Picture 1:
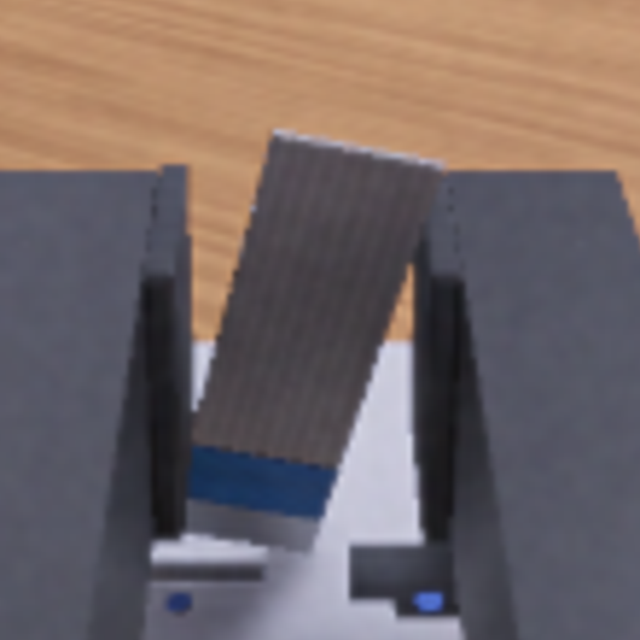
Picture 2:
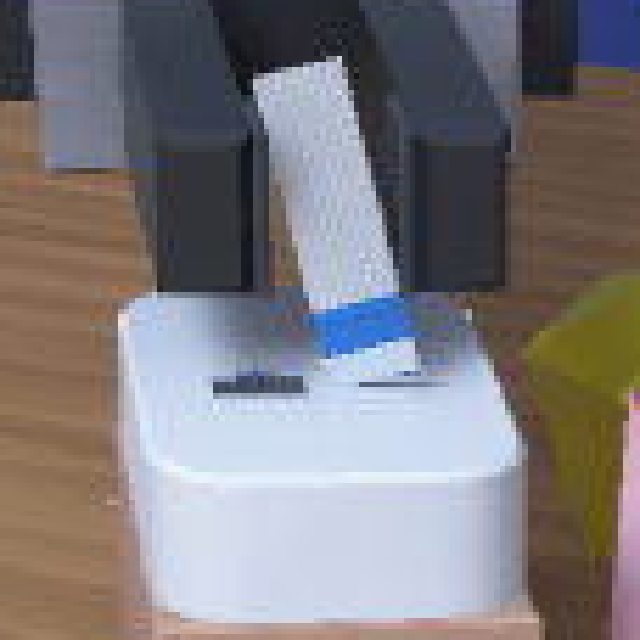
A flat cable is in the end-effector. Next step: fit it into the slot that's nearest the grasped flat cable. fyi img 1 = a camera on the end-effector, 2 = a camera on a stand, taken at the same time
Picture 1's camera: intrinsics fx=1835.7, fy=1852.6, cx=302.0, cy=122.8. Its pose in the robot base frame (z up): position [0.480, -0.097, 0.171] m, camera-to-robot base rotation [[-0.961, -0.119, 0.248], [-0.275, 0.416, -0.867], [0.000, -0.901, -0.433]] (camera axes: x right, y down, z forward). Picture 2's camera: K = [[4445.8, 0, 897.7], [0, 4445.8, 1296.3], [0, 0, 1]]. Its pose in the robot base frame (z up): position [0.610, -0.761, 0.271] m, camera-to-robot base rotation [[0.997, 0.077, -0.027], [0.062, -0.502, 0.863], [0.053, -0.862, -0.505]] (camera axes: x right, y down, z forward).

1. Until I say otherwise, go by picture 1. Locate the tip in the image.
[238, 537]
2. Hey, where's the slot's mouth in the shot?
[181, 570]
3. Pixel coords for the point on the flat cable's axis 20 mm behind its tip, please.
[293, 360]
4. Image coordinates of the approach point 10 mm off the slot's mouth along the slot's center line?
[178, 464]
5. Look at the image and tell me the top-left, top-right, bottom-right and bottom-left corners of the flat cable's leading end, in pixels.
[166, 520], [311, 544], [310, 554], [165, 530]
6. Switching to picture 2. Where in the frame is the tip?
[375, 378]
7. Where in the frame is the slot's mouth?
[407, 383]
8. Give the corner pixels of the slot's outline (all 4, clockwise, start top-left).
[359, 382], [453, 380], [455, 385], [360, 387]
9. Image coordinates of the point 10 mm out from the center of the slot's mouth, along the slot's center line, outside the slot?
[407, 309]
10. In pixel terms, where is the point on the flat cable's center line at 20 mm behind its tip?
[336, 224]
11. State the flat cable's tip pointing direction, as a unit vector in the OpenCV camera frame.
[0.21, 0.91, 0.35]
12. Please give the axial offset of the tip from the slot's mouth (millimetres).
1.5
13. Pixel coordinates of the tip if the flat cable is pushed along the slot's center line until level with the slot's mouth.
[375, 389]
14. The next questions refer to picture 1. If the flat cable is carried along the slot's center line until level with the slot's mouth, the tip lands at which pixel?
[239, 553]
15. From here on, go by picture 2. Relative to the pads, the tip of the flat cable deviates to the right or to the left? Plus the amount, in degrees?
13 deg right
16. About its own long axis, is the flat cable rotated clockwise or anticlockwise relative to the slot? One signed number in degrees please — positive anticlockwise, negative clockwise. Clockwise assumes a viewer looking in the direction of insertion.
0
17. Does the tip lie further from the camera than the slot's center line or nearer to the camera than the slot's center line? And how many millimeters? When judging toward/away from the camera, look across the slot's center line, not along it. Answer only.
2.6 mm nearer
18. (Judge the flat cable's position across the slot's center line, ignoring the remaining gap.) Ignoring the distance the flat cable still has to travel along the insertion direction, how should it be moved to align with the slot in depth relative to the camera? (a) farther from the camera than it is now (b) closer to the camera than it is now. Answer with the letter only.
a
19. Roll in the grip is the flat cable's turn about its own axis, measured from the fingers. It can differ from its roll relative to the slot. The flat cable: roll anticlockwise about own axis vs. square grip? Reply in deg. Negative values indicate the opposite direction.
-1
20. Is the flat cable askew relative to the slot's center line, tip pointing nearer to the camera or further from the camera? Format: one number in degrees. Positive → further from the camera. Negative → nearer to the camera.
-11
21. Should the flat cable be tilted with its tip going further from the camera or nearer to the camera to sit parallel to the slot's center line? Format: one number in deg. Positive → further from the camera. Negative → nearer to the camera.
+11
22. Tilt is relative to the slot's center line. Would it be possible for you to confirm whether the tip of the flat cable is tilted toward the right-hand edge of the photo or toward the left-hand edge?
It is tilted toward the right-hand edge.
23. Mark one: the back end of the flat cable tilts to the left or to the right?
left
